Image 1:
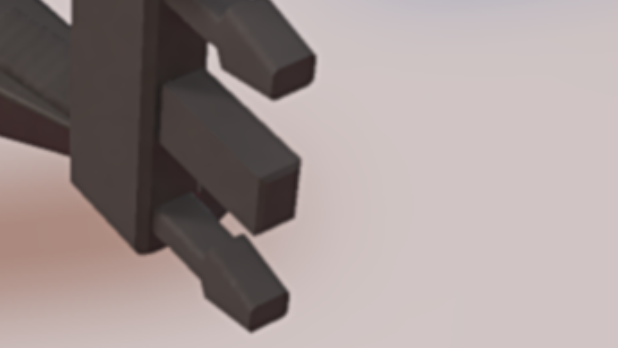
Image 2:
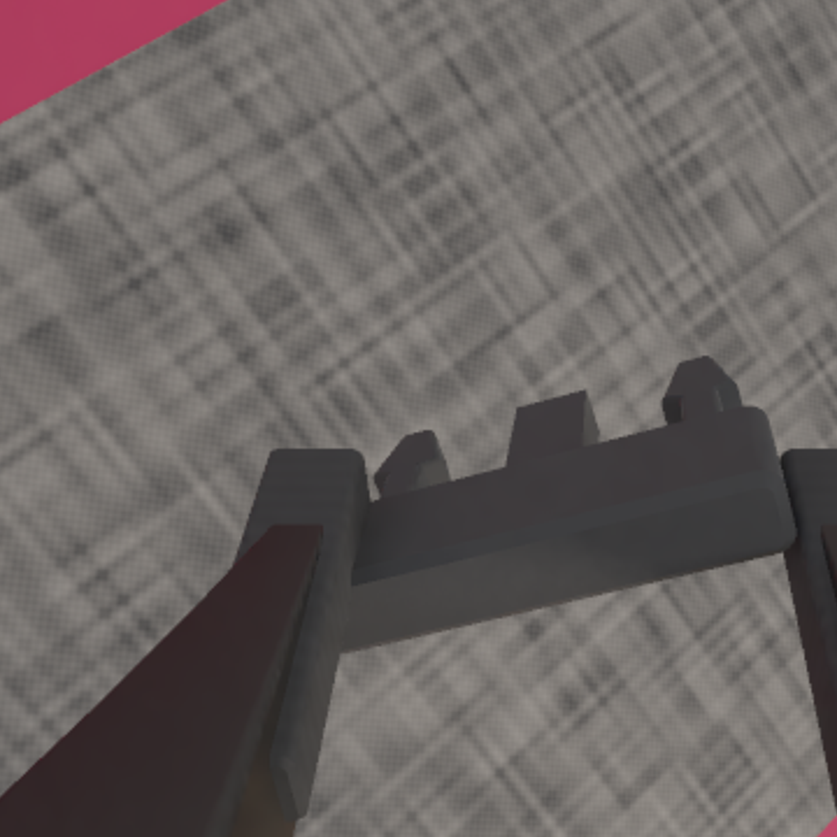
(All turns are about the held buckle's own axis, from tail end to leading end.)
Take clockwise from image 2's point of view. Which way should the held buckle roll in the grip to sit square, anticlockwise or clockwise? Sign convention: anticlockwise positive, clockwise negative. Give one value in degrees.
-17

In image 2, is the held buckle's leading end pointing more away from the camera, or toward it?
Away

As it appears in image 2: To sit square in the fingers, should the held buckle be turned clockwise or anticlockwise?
Clockwise

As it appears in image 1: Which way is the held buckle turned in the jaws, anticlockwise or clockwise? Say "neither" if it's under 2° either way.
Clockwise

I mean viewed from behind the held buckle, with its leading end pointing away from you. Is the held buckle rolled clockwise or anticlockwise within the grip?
Anticlockwise
